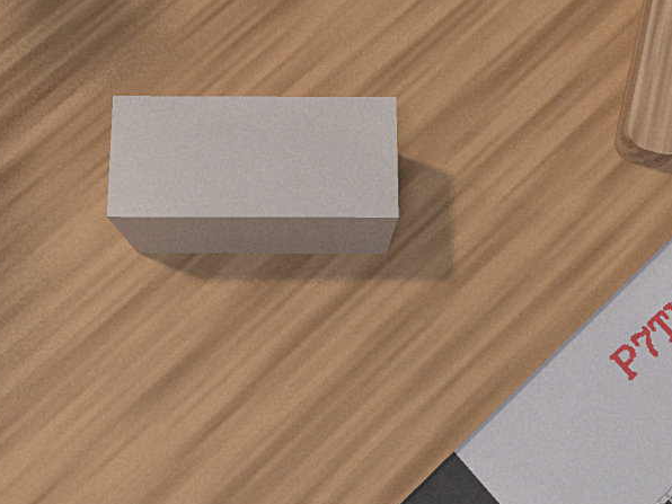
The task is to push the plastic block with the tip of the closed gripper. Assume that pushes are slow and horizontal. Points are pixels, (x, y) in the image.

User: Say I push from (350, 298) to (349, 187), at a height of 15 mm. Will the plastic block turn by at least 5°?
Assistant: Yes

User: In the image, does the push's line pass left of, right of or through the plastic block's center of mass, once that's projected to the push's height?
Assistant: Right of it

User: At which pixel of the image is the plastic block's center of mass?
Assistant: (258, 180)

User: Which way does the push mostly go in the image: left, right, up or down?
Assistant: up
